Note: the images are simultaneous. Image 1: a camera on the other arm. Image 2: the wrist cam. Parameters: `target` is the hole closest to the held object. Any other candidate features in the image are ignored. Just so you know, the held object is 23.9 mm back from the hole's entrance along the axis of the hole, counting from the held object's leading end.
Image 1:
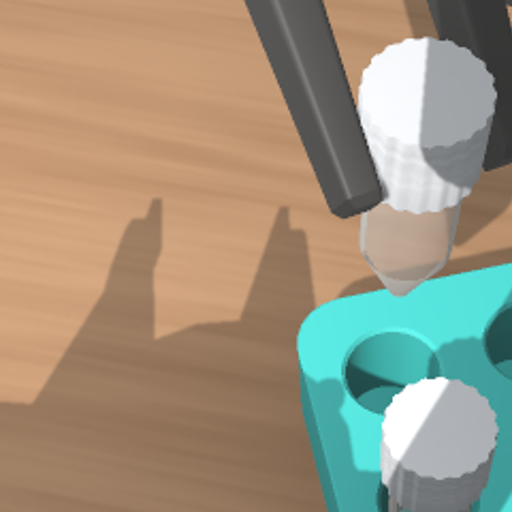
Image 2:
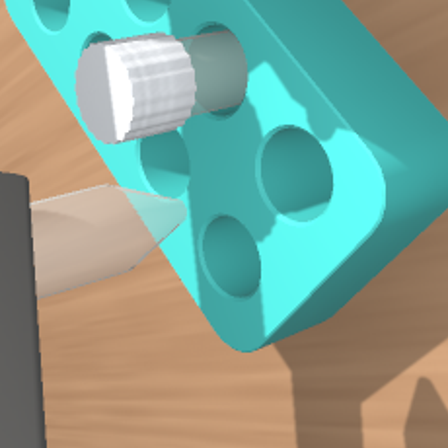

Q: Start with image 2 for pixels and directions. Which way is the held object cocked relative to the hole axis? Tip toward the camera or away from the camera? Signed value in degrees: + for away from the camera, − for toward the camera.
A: -2.9
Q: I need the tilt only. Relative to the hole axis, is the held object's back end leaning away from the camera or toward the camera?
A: Away
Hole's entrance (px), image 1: [393, 370]
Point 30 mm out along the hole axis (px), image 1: [399, 263]
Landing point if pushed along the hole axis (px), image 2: [291, 176]
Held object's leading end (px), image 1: [399, 287]
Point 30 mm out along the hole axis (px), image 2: [148, 219]
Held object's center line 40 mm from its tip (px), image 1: [426, 105]
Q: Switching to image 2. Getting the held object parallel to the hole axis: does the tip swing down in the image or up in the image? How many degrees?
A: Up, 1.0°
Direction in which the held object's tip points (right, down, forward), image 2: [0.87, -0.25, 0.43]
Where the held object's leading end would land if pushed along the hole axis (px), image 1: [393, 370]
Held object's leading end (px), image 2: [180, 210]
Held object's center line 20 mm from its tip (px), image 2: [67, 241]
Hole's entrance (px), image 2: [292, 176]
